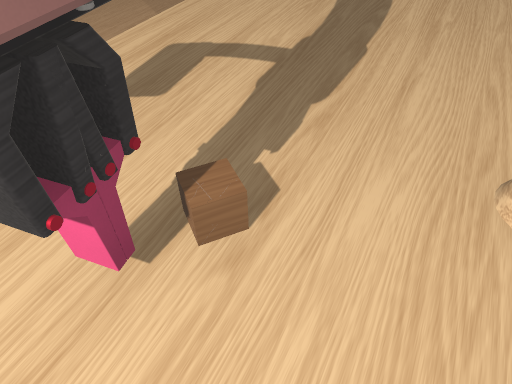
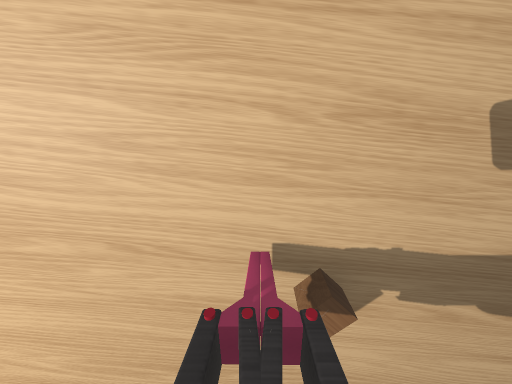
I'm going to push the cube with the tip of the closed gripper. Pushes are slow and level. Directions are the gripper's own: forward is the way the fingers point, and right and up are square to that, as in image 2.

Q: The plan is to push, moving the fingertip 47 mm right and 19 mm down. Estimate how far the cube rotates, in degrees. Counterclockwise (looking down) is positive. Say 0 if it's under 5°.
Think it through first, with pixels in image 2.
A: The push goes from (260, 266) to (331, 289).
In image 2, it goes mostly right.
The center of mass is at (322, 302).
The push's line passes above the center of mass.
Pushing right, above the center of mass, turns it clockwise.
Answer: -39

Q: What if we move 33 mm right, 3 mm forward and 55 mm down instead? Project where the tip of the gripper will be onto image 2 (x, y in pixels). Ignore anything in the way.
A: (306, 326)

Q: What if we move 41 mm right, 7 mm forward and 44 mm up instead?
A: (329, 196)

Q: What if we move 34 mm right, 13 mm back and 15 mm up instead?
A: (322, 258)
